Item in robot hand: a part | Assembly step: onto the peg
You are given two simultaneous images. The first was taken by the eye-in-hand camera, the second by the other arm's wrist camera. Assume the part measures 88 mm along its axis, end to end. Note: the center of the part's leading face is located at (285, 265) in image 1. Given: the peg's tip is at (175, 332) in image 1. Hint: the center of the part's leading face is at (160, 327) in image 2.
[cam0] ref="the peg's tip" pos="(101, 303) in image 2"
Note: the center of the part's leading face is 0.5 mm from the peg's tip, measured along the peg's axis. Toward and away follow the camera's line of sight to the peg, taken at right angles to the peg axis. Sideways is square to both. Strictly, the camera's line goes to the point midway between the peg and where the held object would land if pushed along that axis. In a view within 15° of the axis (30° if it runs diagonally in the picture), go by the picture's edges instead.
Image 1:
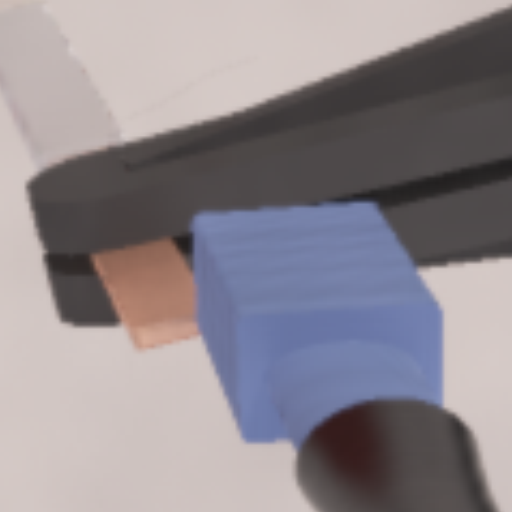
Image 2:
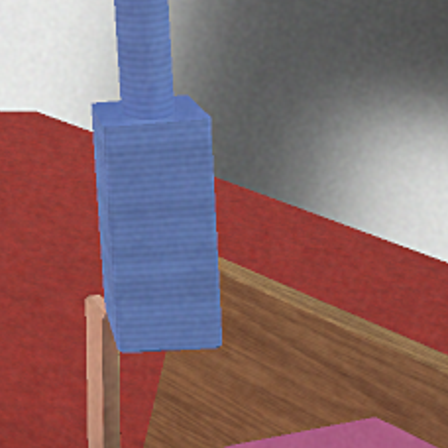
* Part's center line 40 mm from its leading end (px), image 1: (409, 506)
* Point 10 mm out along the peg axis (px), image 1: (200, 379)
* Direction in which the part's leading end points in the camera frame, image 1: [-0.01, -0.24, 0.97]
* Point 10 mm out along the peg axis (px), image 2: (100, 205)
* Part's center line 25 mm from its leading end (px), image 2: (144, 55)
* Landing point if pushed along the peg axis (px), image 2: (160, 332)
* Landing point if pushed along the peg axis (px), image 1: (283, 263)
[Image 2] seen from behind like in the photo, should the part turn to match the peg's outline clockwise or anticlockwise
anticlockwise
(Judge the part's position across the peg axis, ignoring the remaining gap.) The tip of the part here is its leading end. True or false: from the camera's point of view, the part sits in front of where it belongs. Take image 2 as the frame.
True
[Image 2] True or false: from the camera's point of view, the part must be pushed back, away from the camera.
True
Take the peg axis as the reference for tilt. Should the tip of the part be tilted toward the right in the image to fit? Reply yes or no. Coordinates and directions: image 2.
no
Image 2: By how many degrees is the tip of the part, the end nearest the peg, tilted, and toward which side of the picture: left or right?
3° to the right
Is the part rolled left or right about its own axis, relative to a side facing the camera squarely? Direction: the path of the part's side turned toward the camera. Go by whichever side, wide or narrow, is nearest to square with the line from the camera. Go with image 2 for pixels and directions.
Right
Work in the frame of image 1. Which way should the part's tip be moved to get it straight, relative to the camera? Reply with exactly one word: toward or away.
away
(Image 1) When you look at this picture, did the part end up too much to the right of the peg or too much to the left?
right
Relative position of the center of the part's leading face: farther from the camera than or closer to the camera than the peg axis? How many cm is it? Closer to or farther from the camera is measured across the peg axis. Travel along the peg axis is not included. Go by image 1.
0.0 cm
